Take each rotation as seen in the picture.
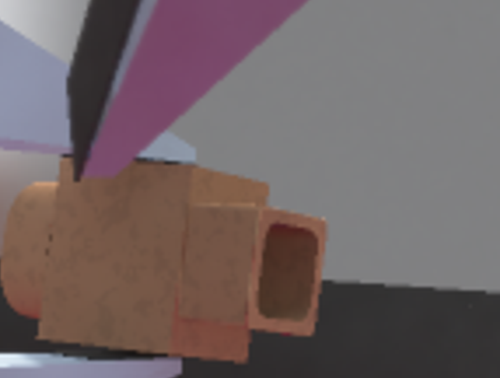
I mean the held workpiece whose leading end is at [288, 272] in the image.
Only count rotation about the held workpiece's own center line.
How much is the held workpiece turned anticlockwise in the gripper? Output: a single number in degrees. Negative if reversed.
-4
